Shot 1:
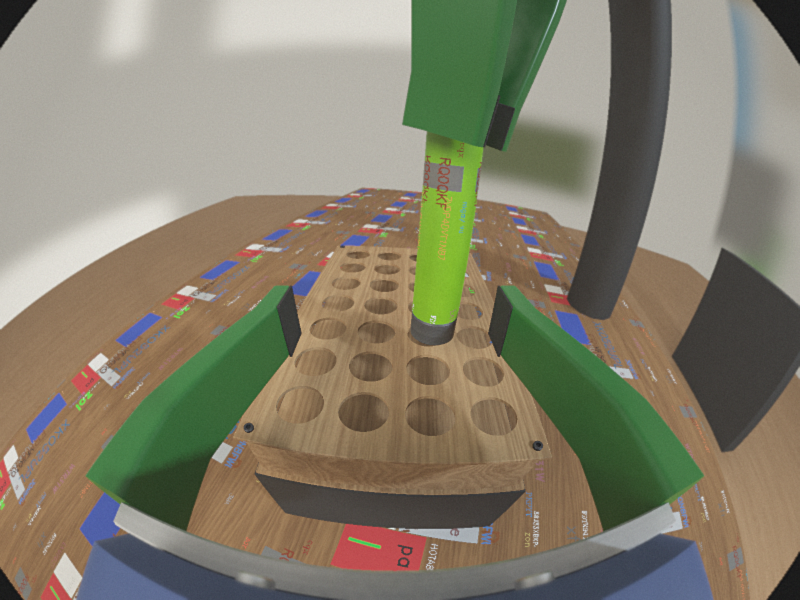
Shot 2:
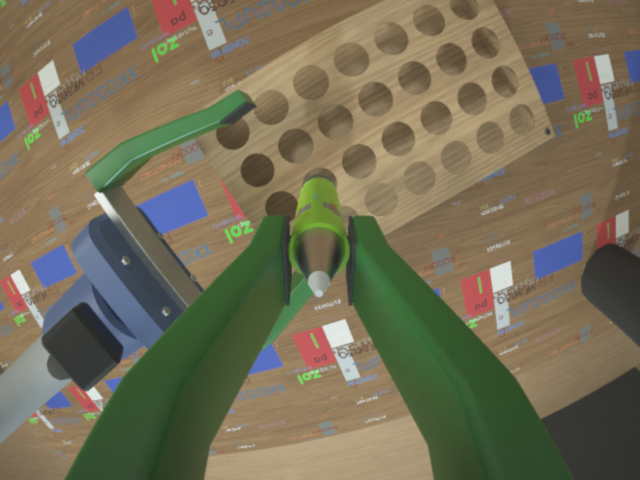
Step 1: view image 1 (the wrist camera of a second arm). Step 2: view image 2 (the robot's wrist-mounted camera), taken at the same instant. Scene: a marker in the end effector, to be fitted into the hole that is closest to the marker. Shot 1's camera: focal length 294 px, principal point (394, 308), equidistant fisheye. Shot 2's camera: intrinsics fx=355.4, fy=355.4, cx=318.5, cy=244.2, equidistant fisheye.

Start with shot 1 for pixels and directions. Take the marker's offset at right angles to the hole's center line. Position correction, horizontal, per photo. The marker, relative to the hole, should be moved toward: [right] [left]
Right
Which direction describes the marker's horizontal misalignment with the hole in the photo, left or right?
Left
